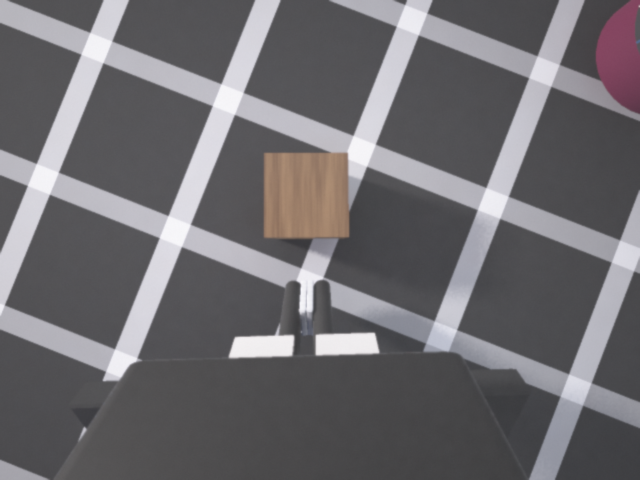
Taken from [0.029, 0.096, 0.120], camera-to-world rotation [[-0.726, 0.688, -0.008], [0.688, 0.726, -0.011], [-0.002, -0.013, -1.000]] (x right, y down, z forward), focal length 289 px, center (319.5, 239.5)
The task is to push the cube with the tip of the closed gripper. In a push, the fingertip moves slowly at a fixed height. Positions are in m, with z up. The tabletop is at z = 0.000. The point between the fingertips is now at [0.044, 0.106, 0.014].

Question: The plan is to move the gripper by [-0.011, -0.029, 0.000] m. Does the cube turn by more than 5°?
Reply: Yes.

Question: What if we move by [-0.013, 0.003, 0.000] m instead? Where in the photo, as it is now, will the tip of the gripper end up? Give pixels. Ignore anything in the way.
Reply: [338, 272]

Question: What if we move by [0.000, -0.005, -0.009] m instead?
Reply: [300, 278]
